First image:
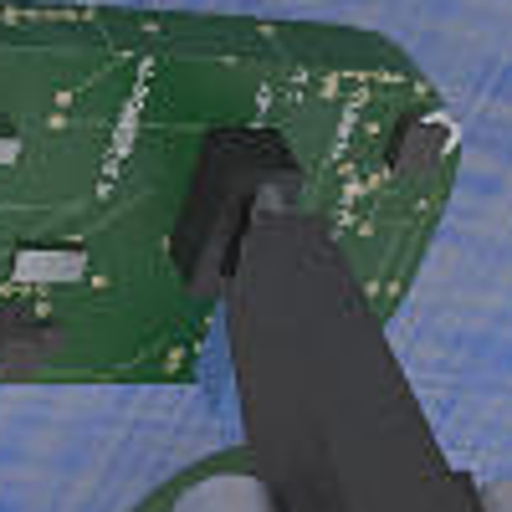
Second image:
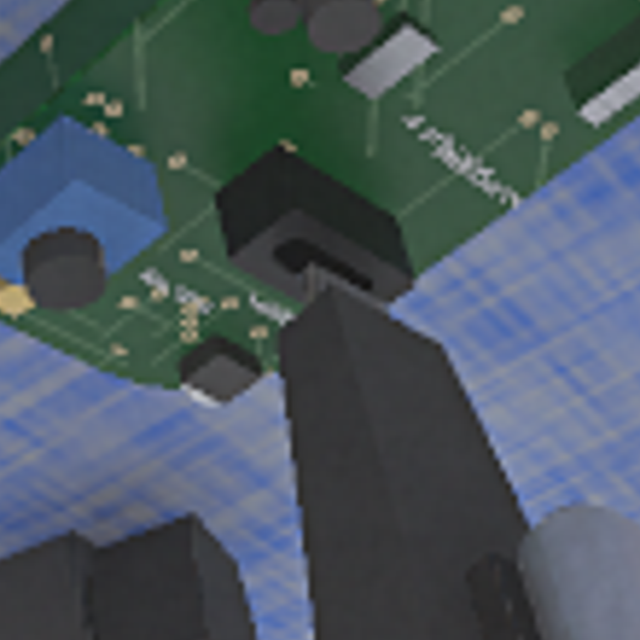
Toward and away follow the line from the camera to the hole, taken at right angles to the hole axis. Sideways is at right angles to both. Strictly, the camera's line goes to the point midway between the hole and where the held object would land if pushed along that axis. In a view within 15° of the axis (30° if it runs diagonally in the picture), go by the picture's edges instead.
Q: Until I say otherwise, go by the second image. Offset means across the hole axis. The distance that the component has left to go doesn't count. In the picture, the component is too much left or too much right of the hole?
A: Too much right
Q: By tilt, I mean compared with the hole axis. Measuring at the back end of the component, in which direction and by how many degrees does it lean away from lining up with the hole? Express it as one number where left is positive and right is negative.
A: -2°
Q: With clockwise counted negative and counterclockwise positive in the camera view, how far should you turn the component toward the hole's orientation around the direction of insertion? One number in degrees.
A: -5°
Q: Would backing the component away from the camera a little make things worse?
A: Yes
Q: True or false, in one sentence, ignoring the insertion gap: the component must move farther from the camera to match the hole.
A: False, it must not move farther from the camera.
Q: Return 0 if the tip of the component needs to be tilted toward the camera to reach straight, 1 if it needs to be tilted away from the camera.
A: 0
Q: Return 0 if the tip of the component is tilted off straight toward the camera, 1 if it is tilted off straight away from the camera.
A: 1
